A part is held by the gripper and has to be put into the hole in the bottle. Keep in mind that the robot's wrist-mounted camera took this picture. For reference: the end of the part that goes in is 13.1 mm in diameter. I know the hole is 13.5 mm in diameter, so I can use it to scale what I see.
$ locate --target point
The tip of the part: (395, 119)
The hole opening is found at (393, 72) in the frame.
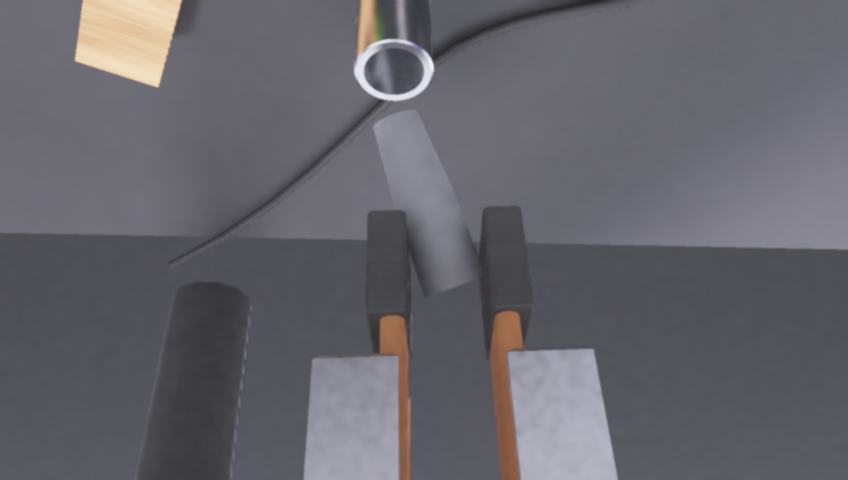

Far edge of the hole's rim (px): (394, 95)
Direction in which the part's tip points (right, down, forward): [-0.34, -0.94, 0.07]
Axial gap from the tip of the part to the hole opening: 12 mm
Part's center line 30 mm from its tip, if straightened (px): (395, 233)
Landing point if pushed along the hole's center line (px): (395, 81)
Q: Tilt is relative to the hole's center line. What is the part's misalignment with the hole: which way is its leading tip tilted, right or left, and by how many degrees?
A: Left, 19.3 degrees
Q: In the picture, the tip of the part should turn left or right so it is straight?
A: right
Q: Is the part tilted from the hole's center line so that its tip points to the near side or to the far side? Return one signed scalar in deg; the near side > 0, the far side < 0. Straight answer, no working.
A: 29.5
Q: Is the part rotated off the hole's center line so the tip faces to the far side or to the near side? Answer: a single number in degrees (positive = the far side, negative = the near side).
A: -29.5
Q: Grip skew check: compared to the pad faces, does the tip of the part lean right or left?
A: Left
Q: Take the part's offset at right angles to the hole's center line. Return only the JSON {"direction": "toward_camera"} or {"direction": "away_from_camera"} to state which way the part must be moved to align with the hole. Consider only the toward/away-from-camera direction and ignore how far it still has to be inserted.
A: {"direction": "toward_camera"}
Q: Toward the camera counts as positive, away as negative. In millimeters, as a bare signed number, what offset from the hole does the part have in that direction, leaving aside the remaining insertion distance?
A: -3
